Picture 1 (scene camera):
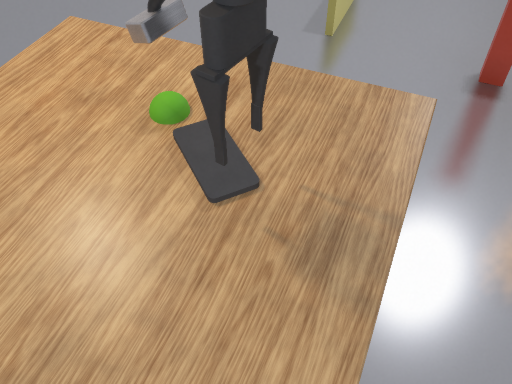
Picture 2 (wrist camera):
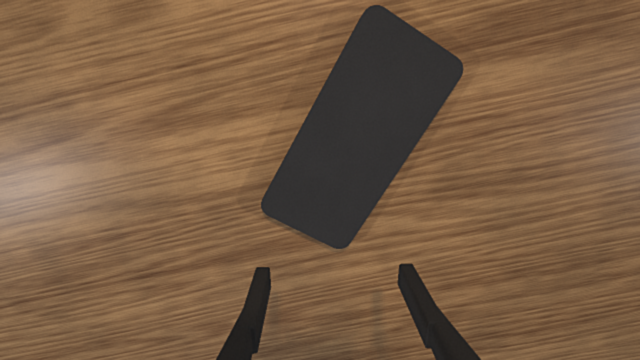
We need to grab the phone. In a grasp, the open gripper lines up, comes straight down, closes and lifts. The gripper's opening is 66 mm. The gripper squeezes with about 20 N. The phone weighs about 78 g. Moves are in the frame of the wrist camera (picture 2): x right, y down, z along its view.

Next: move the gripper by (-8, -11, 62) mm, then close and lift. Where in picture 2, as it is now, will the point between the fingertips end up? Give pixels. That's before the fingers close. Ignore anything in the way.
(319, 231)

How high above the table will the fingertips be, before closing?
7 mm

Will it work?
No
